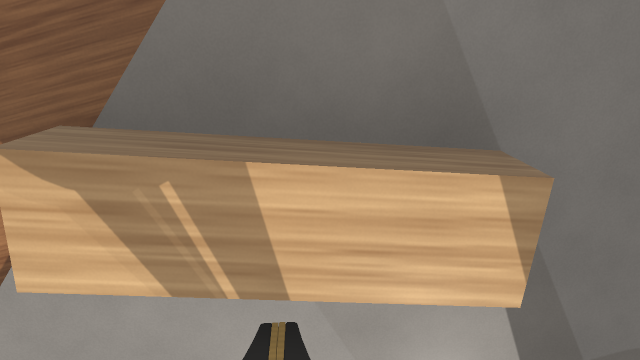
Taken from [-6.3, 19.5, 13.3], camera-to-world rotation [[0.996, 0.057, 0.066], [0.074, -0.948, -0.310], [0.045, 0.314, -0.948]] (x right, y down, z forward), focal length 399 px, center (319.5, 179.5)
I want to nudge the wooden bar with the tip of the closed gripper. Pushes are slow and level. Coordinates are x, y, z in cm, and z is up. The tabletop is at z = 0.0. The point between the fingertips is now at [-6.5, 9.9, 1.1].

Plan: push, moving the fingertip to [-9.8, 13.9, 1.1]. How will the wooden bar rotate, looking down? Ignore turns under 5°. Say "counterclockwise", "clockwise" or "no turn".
clockwise

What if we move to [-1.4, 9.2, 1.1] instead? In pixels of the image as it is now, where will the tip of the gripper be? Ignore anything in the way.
[414, 346]
